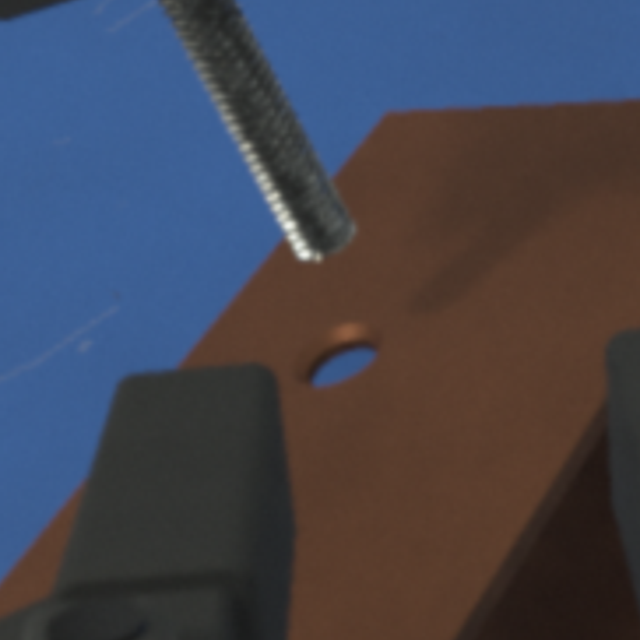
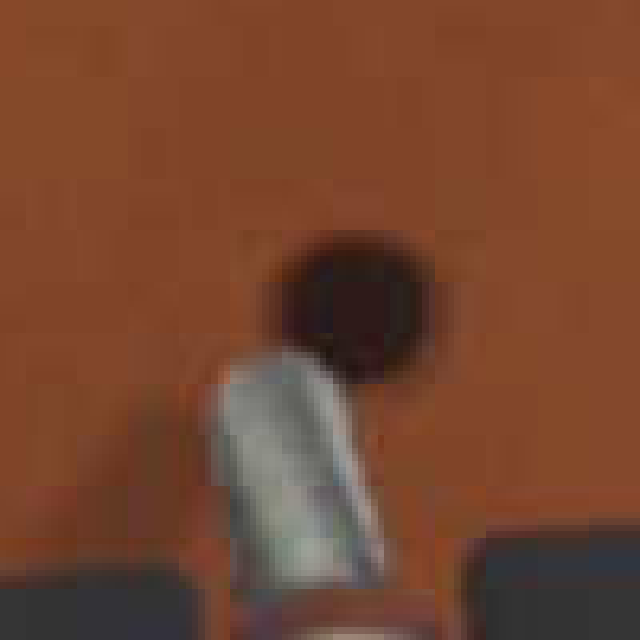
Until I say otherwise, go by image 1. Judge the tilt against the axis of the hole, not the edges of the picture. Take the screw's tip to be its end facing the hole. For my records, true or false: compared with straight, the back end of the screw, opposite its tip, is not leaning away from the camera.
False
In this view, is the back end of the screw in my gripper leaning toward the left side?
Yes
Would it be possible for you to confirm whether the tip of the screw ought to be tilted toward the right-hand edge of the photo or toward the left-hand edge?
It ought to be tilted toward the left-hand edge.
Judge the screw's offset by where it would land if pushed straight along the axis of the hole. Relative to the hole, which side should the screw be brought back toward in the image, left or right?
Left
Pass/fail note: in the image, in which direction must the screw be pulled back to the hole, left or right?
Left
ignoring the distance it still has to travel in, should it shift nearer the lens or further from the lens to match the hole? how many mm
further from the lens, 1.4 mm
